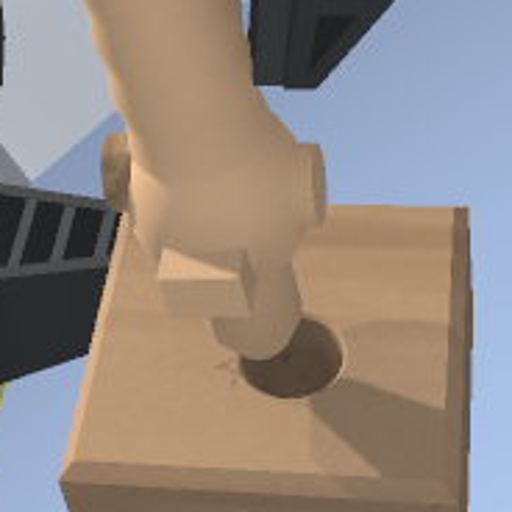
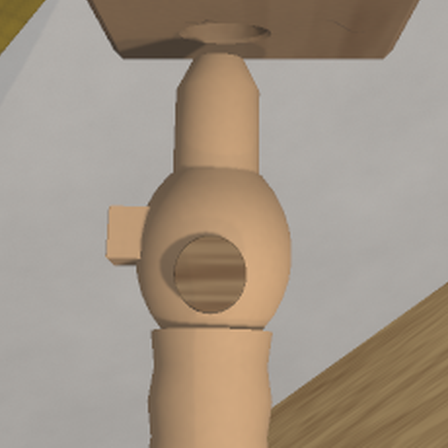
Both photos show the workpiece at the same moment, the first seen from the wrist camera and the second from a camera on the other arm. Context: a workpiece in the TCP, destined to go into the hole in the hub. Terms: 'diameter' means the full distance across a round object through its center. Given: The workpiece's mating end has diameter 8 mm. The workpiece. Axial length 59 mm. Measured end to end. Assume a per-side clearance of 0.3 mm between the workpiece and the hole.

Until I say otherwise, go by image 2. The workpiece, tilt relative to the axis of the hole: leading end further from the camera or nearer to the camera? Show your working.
If it were straight, the workpiece would be seen about 79° from end-on
It's seen about 75° from end-on
Its rear end leans 79 - 75 = 4° nearer to the camera, so its leading end points further from the camera
=> further
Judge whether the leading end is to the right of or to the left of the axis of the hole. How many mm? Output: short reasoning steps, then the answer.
Leading end at [218, 60], hole at [225, 33]
Gap along the axis ≈ 3.1 mm
Pushed straight in, it lands at [219, 28]
Its miss has a component of 6.2 px to the left
Scale that way ≈ 10.16 px/mm
Offset = 6.2 / 10.16 = 0.6 mm
=> left, 0.6 mm
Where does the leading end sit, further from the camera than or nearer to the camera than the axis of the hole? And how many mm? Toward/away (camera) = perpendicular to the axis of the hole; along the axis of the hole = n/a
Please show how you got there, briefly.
Image 2: leading end at [218, 60], hole at [225, 33]
Image 1: leading end at [261, 335], hole at [292, 354]
Let g be the gap along the axis, d the offset away from image 2's camera, and s the offset to the right in image 2
s ≈ -0.6 mm
In image 2 it looks 2.5 mm out along the axis: 0.98 g + 0.22 d = 2.5
In image 1 it looks -2.3 mm across the axis (right is positive): 0.97 d + 0.25 s = -2.3
Solving: g = 3.0 mm, d = -2.2 mm
=> nearer, 2.2 mm
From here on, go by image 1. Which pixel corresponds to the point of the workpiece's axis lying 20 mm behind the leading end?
[211, 170]
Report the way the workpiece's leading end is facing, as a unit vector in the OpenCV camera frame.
[0.23, 0.74, 0.63]
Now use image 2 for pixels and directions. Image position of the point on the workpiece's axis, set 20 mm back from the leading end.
[213, 279]
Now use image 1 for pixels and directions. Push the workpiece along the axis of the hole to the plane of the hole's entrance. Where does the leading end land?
[265, 358]
